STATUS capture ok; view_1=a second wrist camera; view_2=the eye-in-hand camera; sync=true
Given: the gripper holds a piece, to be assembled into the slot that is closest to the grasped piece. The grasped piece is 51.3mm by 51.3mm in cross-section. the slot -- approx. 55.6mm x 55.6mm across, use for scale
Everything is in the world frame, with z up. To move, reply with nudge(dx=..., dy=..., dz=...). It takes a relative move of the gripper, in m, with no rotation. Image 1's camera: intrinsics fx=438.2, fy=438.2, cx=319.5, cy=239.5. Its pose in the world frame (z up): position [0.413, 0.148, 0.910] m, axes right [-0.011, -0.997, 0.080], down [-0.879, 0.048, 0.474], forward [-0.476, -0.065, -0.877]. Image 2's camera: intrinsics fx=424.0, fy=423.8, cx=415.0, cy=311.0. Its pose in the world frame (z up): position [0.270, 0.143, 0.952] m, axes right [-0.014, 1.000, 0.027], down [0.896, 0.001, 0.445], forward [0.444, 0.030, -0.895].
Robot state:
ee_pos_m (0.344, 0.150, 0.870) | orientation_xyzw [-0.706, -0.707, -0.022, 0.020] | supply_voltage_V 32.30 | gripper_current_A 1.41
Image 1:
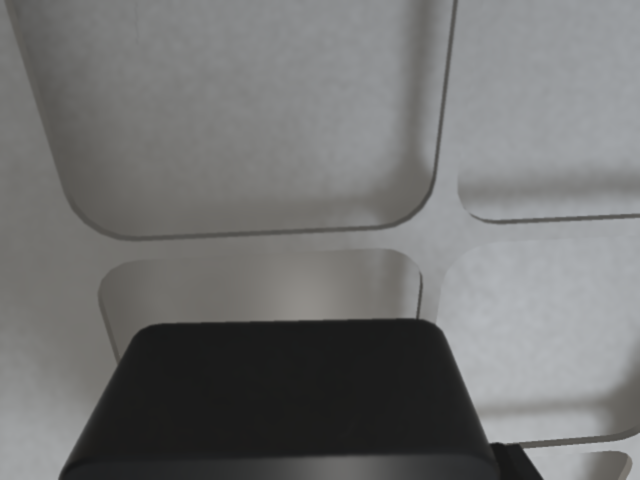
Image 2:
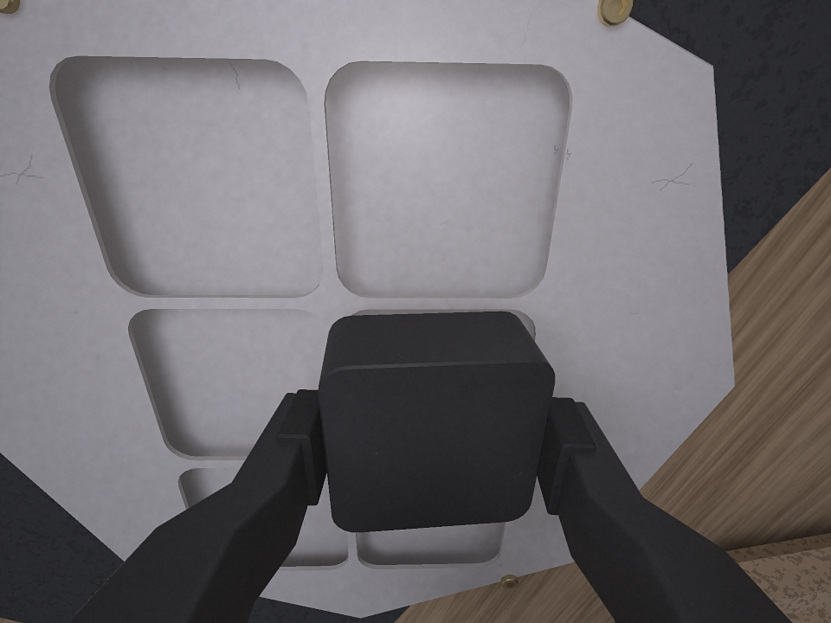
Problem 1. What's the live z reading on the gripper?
0.870 m
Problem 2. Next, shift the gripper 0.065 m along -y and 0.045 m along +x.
nudge(dx=0.045, dy=-0.065, dz=0.000)
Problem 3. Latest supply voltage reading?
32.30 V
